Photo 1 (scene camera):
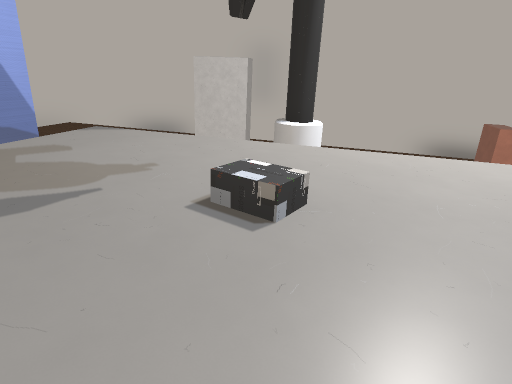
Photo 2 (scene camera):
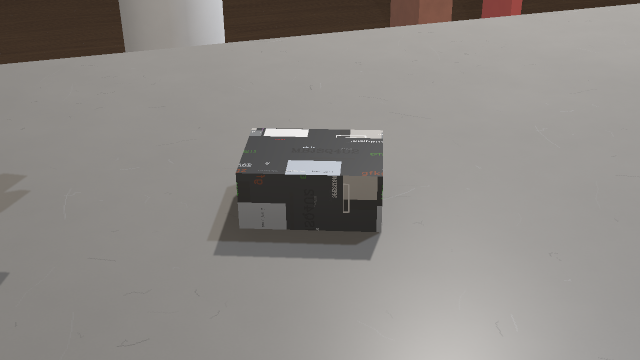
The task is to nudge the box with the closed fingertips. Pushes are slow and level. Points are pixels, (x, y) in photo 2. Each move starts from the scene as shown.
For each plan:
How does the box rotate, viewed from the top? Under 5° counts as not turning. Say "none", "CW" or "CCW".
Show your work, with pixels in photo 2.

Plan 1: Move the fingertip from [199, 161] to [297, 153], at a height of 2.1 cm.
Center of mass: [313, 177]
Looking along the push, its line passes 1.2 cm left of the center of mass.
Pushing on the left turns it clockwise.
Answer: CW

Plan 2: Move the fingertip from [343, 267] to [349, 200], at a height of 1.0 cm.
Center of mass: [313, 177]
Looking along the push, its line passes 1.7 cm right of the center of mass.
Pushing on the right turns it counterclockwise.
Answer: CCW
